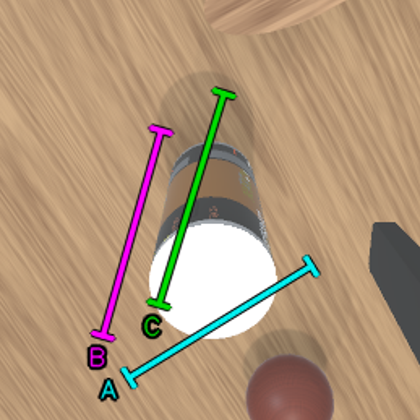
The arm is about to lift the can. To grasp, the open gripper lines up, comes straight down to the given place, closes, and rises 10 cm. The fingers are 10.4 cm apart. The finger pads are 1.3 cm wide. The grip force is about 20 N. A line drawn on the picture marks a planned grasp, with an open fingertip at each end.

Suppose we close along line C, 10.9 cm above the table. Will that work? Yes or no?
No
